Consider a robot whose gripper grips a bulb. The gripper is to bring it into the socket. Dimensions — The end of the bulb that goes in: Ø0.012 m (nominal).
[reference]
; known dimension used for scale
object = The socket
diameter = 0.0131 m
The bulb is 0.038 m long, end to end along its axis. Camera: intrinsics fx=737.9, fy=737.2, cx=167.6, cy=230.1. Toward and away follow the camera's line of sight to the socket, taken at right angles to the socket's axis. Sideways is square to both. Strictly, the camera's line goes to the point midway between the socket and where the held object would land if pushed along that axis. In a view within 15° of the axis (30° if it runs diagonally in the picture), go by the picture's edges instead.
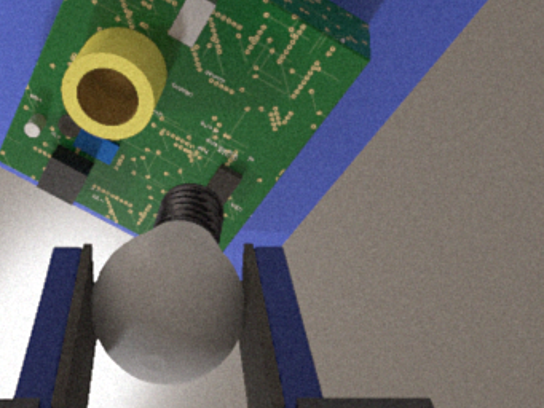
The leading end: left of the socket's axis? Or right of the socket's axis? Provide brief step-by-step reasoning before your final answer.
Leading end at (193, 208), socket at (107, 97)
Gap along the axis ≈ 22.1 mm
Pushed straight in, it lands at (211, 146)
Its miss has a component of 114.6 px right
Scale that way ≈ 4.93 px/mm
Offset = 114.6 / 4.93 = 23.2 mm
=> right
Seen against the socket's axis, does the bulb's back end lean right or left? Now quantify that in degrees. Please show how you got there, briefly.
Leading end at (193, 208)
30 mm back along its center line: (163, 323)
If it were straight, that would be at (159, 322)
The difference has a component of 3.8 px right
At about 6.64 px/mm, that's 3.8 / 6.64 = 0.6 mm
Its back end leans asin(0.6 / 30) = 1° that way, so its leading end points left
=> 1° right
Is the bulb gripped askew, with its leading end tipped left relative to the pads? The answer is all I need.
no
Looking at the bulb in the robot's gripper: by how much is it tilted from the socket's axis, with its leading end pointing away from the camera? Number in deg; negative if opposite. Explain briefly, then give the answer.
Leading end at (193, 208)
30 mm back along its center line: (163, 323)
If it were straight, that would be at (159, 322)
The difference has a component of 1.0 px toward the camera
At about 4.75 px/mm, that's 1.0 / 4.75 = 0.2 mm
Its back end leans asin(0.2 / 30) = 0° that way
=> 0
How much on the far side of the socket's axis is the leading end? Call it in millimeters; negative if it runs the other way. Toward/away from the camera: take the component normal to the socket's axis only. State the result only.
1.0
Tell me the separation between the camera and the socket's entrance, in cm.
15.2 cm
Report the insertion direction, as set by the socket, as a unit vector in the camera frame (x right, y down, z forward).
[0.19, -0.59, 0.78]
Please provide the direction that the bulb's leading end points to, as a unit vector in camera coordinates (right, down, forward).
[0.17, -0.60, 0.78]
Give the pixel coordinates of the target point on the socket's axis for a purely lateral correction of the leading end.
(75, 153)
